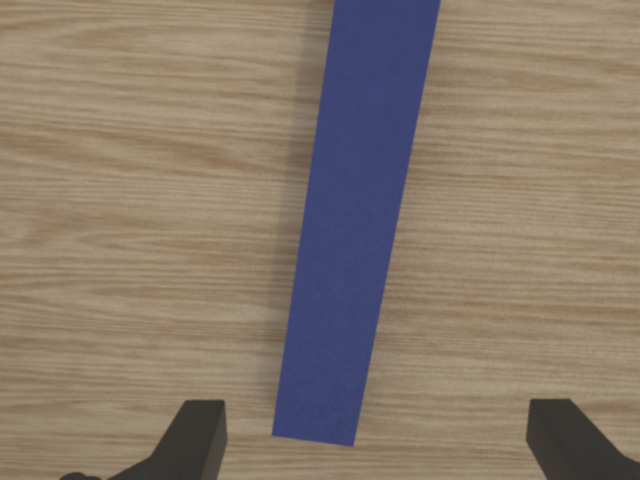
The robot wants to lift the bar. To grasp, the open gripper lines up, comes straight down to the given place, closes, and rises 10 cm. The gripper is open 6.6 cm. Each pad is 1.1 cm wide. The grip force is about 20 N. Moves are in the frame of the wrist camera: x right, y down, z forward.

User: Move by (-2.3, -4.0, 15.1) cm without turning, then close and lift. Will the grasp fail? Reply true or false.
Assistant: true

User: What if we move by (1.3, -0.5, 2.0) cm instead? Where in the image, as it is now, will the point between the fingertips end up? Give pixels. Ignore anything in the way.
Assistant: (419, 376)

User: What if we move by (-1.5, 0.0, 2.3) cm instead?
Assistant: (311, 392)

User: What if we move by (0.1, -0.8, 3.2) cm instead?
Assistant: (368, 353)

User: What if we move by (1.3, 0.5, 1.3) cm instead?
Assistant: (424, 423)

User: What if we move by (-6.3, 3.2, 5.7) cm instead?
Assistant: (161, 461)

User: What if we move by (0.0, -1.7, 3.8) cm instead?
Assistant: (363, 320)
